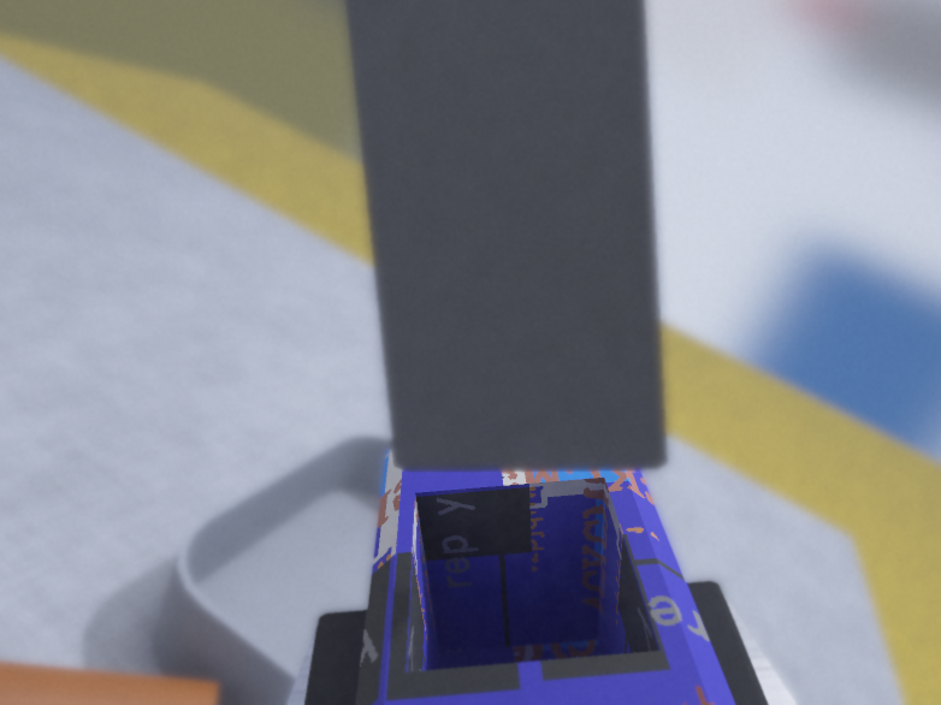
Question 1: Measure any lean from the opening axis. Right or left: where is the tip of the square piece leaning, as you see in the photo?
right

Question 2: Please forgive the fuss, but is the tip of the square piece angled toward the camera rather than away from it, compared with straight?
Yes

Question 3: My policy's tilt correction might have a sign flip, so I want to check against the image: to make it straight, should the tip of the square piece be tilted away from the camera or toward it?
The tip should be tilted away from the camera.

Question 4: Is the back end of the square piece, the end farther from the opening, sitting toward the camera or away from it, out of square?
Away from it

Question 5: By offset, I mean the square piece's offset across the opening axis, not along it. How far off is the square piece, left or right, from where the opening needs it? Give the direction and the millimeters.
2.0 mm right

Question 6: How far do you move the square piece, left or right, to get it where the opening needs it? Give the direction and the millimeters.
2.0 mm left

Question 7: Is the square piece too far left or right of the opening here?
right

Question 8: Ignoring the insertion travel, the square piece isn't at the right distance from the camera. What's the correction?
Move it farther from the camera.
